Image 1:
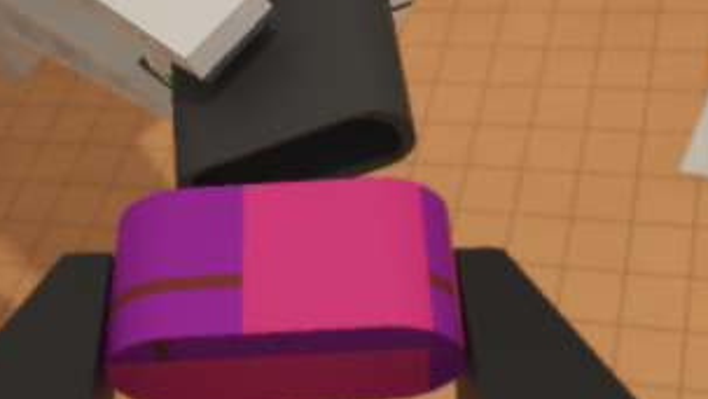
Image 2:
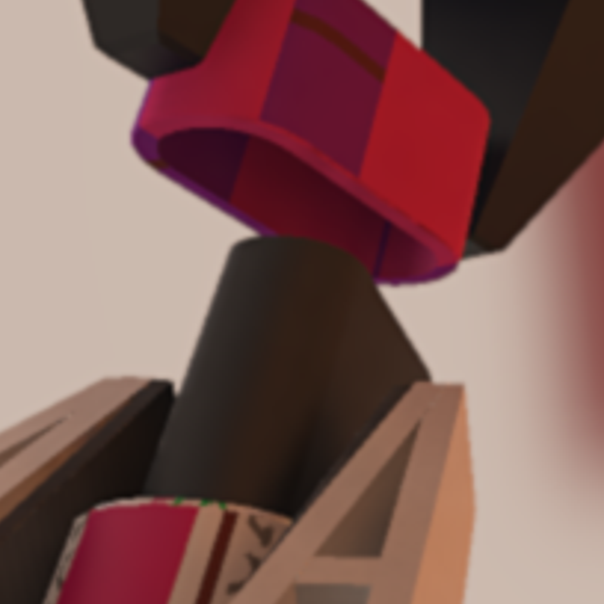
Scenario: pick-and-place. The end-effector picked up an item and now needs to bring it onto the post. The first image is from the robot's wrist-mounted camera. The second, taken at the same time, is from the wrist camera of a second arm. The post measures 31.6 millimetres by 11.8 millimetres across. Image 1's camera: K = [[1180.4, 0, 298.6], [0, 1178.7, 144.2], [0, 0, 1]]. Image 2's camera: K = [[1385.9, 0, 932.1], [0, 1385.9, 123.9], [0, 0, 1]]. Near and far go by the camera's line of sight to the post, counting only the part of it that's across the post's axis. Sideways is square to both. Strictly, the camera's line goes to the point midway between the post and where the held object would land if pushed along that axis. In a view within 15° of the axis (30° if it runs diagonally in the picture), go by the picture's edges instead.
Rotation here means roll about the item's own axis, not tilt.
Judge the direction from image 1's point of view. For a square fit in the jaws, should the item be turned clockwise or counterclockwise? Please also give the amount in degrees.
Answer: 4.7° clockwise

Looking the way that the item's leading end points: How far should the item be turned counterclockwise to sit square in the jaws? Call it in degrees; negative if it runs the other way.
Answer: -4.7

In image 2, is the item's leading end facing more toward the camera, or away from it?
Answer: Toward

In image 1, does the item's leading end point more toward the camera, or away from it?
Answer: Away

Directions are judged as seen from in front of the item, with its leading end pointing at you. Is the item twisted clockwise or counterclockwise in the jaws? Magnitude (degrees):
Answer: 4.7° clockwise
